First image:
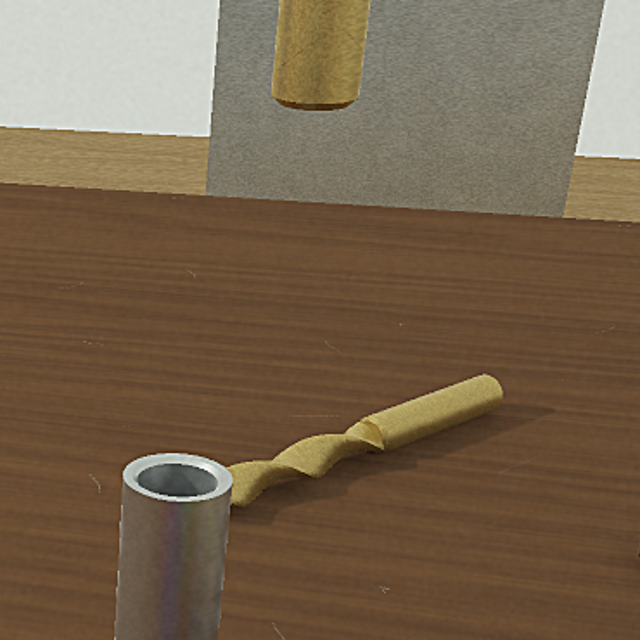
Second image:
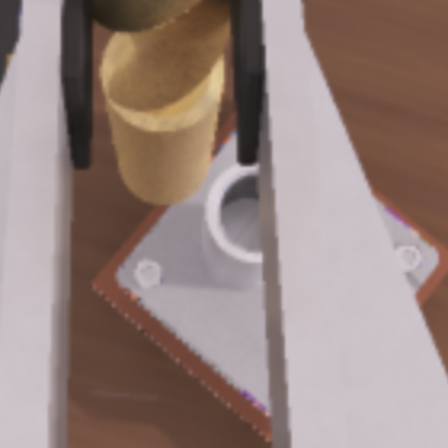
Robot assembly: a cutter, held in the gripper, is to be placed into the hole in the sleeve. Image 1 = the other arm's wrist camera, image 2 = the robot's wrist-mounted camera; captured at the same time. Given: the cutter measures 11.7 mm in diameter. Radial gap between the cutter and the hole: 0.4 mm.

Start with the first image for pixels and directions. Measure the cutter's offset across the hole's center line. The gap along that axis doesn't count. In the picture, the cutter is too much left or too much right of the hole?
Too much right

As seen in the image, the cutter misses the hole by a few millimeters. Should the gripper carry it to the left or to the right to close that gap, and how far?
To the left, 14.6 mm

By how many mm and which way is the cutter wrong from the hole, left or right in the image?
14.6 mm right

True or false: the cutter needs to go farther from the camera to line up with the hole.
False
